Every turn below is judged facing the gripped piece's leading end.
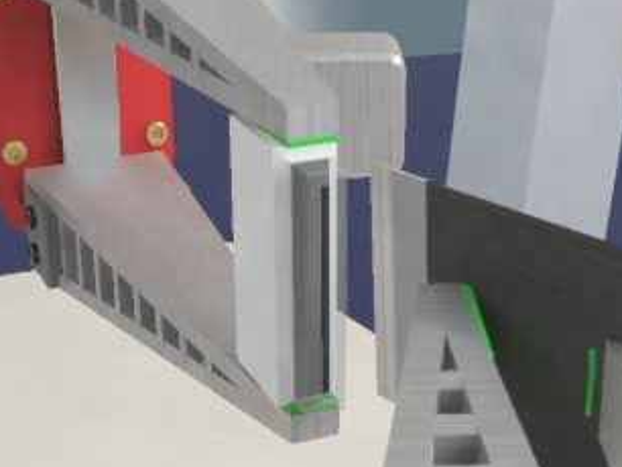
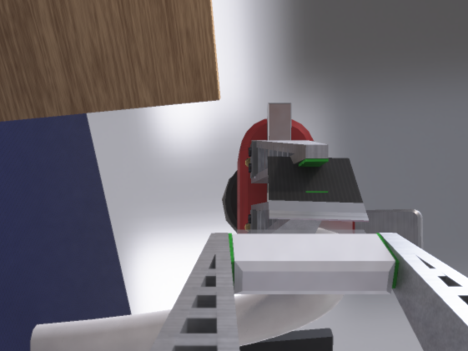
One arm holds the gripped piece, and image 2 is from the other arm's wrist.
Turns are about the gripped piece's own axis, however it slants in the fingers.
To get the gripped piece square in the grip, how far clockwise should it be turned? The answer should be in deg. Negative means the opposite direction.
-2
